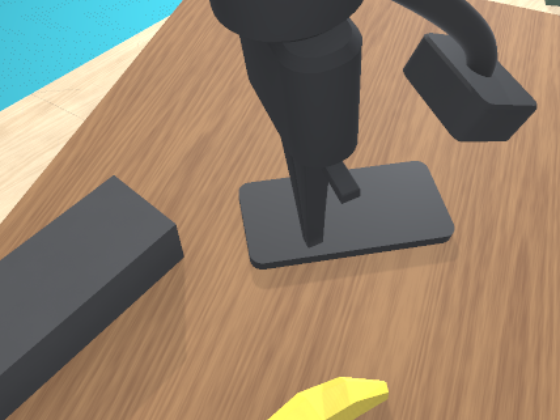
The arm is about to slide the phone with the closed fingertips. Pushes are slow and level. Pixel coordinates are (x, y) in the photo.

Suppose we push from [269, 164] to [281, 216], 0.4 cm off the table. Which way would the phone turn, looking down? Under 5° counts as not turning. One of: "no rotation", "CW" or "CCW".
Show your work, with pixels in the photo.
In the photo, it goes mostly down.
The center of mass is at [343, 212].
The push's line passes left of the center of mass.
Pushing down, left of the center of mass, turns it counterclockwise.
Answer: CCW
